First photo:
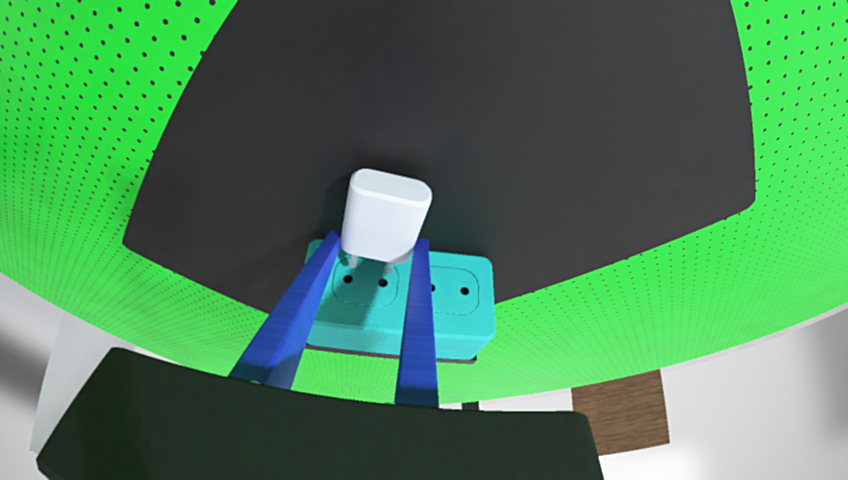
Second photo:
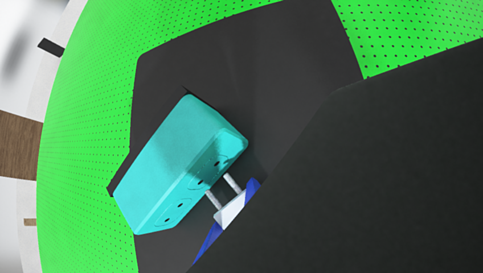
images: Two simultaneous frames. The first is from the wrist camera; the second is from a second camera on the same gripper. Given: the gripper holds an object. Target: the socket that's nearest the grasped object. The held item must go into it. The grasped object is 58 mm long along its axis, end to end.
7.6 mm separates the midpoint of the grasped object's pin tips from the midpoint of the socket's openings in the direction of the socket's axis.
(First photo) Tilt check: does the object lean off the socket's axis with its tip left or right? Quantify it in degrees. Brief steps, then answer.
Tip at (369, 268)
50 mm back along its center line: (388, 199)
If it were straight, that would be at (373, 210)
The difference has a component of 14.0 px right
At about 2.37 px/mm, that's 14.0 / 2.37 = 5.9 mm
Its back end leans asin(5.9 / 50) = 7° that way, so its tip points left
Answer: Left, 7°

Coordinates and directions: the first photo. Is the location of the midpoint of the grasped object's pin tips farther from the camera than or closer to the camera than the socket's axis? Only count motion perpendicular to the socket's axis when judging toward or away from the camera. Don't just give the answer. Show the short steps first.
The first photo: tip at (369, 268), socket at (365, 281)
The second photo: tip at (215, 182), socket at (208, 173)
Let g be the gap along the axis, d the offset away from the first photo's camera, and s the offset to the right in the first photo
s ≈ 2.0 mm
In the first photo it looks 6.4 mm out along the axis: 0.45 g + 0.89 d - 0.01 s = 6.4
In the second photo it looks 8.5 mm out along the axis: 0.93 g + 0.35 d + 0.15 s = 8.5
Solving: g = 7.5 mm, d = 3.4 mm
Answer: Farther

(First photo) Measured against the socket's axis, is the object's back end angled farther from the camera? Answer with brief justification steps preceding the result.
If it were straight, the object would be seen about 29° from end-on
It's seen about 38° from end-on
Its back end leans 38 - 29 = 9° farther from the camera, so its tip points closer to the camera
Answer: Yes

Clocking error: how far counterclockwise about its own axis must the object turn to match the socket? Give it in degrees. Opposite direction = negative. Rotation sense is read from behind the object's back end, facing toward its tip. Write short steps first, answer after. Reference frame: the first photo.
Across its tip, its midline runs from (348, 264) to (391, 273)
Matched to the socket, that would run from (348, 265) to (391, 272)
So it's rolled about 2° clockwise
Answer: +2

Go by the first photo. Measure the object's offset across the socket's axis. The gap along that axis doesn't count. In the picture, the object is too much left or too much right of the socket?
Too much right

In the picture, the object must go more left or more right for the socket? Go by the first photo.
More left
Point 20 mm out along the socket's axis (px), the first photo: (366, 262)
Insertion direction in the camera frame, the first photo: [-0.15, 0.55, 0.82]
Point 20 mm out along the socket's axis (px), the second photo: (226, 193)
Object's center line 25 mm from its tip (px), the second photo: (237, 209)
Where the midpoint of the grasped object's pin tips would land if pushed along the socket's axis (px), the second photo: (209, 175)
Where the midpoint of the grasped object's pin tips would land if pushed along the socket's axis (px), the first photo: (369, 275)
